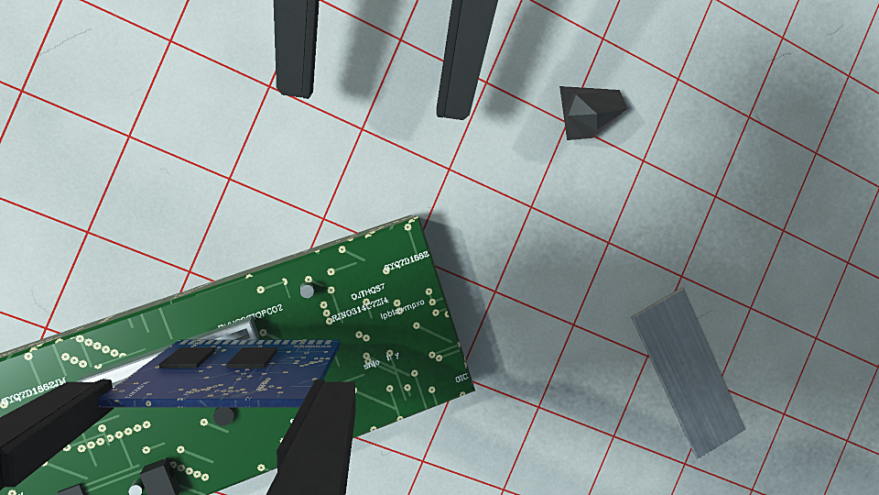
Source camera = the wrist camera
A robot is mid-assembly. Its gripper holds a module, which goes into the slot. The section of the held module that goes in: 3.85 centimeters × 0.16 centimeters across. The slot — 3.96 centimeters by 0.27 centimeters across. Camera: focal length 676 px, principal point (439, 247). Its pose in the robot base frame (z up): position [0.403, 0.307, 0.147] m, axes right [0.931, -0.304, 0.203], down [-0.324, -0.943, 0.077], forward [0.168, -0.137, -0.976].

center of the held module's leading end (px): (259, 342)
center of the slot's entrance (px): (168, 361)
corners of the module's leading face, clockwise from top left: (179, 339), (339, 339), (340, 345), (180, 345)
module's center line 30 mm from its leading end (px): (219, 385)
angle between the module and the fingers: 0 deg
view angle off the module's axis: 22 deg
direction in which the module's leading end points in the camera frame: [0.00, -0.14, 0.99]
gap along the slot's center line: 6.7 mm
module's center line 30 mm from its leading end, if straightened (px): (251, 375)
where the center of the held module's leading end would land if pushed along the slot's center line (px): (261, 337)
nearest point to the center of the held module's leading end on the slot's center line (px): (163, 368)
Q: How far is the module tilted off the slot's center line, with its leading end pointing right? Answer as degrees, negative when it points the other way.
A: 12
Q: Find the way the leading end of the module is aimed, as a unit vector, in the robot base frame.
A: [0.21, 0.00, -0.98]
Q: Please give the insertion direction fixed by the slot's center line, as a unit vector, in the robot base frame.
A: [0.00, 0.00, -1.00]
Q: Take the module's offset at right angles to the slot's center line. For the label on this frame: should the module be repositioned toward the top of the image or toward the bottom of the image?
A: Bottom
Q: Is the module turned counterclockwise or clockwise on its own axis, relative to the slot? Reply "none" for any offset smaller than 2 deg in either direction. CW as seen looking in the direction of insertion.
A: clockwise
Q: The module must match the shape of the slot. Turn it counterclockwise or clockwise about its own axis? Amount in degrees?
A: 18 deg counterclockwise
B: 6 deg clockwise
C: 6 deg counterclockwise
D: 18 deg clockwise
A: A
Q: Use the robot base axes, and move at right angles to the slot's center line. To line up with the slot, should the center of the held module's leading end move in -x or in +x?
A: -x
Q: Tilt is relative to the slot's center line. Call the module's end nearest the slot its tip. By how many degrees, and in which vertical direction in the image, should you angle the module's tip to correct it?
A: 4° down
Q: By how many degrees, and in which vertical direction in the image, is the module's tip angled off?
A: 4° up
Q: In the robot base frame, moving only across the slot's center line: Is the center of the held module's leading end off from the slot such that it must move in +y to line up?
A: yes
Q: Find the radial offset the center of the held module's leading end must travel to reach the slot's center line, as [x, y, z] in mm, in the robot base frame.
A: [-22.4, 2.0, 0.0]
